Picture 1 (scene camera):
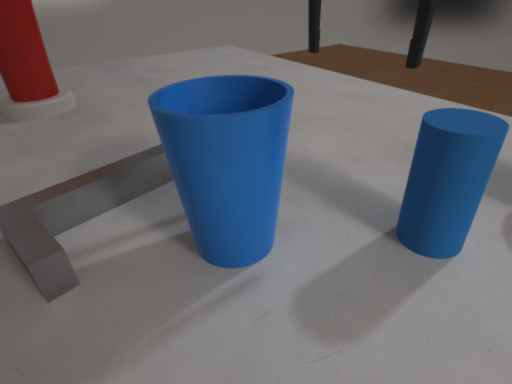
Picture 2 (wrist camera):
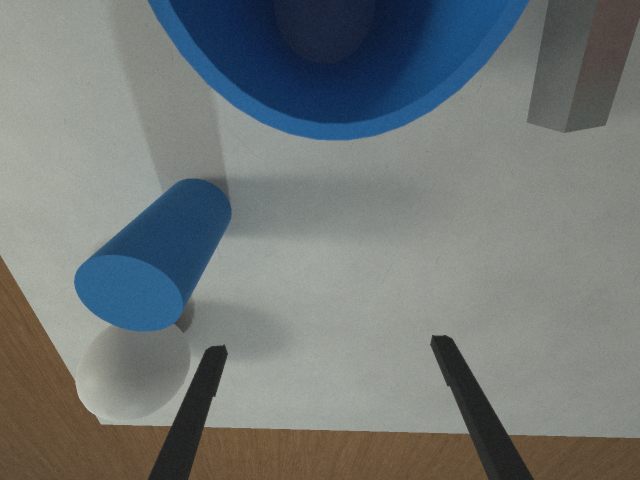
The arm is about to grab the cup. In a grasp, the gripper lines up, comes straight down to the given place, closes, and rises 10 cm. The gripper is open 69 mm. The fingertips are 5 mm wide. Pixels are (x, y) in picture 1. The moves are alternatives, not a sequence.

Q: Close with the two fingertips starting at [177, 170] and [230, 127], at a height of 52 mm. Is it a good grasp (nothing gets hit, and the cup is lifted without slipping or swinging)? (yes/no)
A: no

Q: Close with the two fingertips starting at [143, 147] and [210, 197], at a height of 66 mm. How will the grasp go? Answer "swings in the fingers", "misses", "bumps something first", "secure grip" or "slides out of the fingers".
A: slides out of the fingers
